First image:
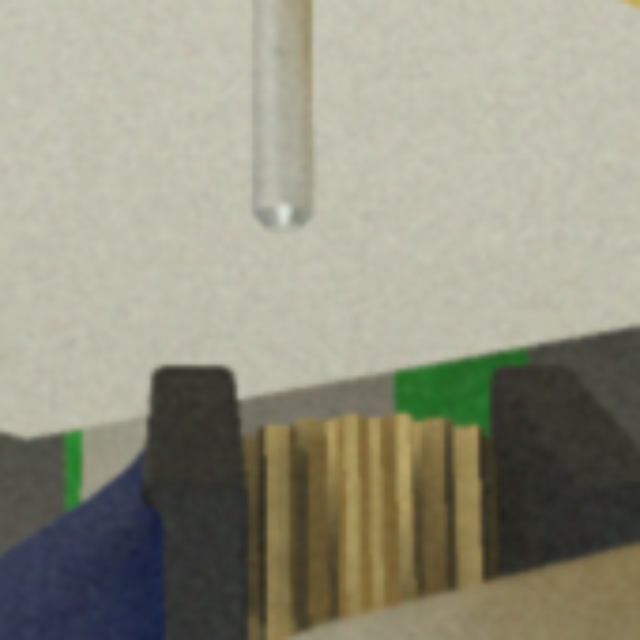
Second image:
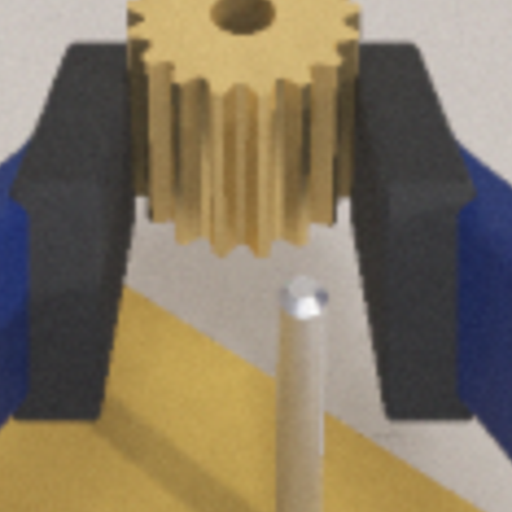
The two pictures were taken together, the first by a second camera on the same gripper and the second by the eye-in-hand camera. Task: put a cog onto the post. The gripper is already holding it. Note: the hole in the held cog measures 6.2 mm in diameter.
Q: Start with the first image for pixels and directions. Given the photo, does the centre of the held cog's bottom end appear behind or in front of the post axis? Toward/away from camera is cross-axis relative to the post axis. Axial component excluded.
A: In front
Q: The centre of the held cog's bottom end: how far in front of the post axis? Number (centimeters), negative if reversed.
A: +0.28
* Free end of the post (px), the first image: x=283, y=228
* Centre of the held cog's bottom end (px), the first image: x=363, y=445
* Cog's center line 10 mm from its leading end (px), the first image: x=365, y=563
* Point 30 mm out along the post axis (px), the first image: x=287, y=568
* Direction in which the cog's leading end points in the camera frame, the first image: [0.00, -0.98, 0.21]
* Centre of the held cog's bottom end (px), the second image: x=243, y=170
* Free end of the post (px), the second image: x=302, y=288
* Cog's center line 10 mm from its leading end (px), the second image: x=243, y=92
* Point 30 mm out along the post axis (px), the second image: x=307, y=70
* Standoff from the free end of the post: 2.01 cm
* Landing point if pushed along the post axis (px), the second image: x=243, y=313
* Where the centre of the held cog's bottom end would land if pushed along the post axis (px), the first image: x=359, y=216
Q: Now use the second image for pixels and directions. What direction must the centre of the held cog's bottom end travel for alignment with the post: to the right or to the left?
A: Right
